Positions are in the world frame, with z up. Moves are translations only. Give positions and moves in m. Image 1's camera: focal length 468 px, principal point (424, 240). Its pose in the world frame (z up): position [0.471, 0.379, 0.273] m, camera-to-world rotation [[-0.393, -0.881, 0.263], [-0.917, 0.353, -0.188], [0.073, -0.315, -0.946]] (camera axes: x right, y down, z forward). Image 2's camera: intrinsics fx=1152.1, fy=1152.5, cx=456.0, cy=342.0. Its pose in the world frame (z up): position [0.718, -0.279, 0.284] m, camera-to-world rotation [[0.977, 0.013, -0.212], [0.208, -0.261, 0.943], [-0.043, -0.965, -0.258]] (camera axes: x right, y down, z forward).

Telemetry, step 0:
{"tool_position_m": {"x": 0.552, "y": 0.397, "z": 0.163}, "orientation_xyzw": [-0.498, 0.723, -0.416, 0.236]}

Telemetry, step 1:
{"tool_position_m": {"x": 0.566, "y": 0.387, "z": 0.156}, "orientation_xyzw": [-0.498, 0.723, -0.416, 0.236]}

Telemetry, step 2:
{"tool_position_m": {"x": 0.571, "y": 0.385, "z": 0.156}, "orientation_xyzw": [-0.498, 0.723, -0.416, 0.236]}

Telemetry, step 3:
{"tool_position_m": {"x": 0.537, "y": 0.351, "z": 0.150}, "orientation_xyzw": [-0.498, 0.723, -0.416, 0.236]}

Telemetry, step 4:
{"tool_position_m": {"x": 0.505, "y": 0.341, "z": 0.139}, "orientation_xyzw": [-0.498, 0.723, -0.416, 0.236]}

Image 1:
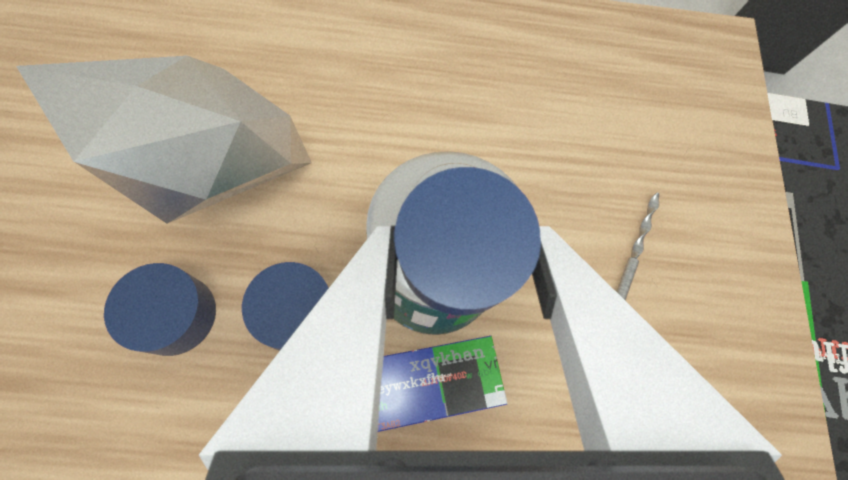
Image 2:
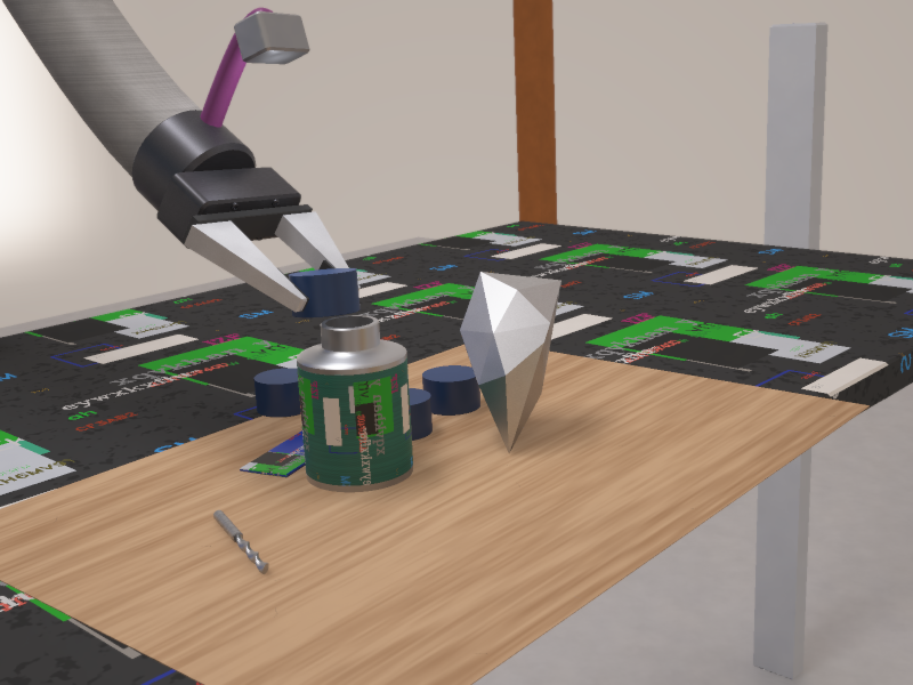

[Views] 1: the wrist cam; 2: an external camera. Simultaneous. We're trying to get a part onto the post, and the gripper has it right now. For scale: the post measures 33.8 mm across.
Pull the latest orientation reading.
[-0.498, 0.723, -0.416, 0.236]
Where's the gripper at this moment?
{"x": 0.505, "y": 0.341, "z": 0.139}
